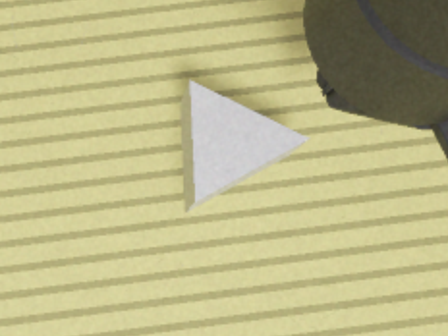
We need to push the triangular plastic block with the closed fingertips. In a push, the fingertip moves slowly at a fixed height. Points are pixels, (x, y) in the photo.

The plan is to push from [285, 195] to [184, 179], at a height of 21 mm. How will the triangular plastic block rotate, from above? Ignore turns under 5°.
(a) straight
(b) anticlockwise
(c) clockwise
c

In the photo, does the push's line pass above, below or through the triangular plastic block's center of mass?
Below it

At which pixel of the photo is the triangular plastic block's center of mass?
[224, 148]

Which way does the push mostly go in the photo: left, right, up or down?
left
